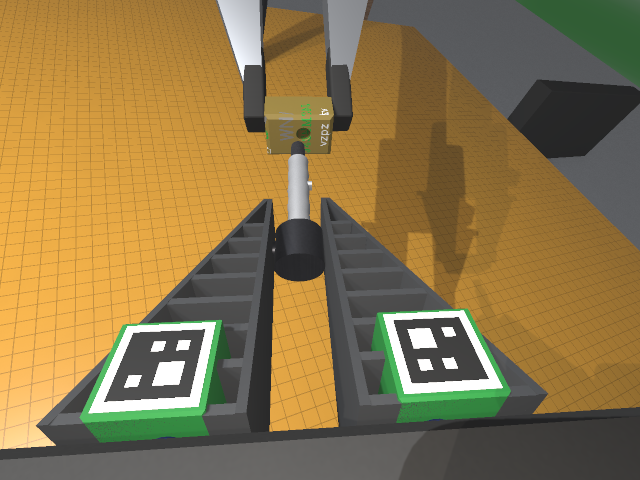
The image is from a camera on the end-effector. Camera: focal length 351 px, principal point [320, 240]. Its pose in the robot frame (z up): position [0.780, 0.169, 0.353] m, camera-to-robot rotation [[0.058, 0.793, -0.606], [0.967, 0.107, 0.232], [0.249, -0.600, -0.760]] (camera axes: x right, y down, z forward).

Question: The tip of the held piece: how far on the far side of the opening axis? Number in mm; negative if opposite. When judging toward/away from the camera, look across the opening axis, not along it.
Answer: -3
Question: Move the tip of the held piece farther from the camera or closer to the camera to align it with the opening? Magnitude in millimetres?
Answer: 3 mm farther
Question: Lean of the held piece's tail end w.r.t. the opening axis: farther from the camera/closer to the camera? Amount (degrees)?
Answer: 0°
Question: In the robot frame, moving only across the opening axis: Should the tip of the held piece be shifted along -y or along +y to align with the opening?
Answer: +y
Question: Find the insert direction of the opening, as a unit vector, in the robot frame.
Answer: [-1.00, 0.00, -0.02]
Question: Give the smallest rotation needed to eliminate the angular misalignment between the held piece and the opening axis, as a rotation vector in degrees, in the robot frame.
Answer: [0, -1, 1]
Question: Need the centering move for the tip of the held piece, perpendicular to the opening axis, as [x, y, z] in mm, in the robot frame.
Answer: [0.0, 3.2, -1.8]
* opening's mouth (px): [303, 134]
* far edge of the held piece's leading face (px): [298, 151]
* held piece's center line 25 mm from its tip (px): [298, 188]
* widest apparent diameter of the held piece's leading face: 13 px
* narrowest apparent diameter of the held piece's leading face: 11 px
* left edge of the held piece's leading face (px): [291, 146]
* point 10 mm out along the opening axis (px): [304, 148]
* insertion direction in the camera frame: [-0.06, -0.78, 0.62]
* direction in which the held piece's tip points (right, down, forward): [-0.05, -0.78, 0.62]
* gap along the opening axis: 12 mm
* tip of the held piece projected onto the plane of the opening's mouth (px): [297, 129]
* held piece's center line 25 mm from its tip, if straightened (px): [299, 187]
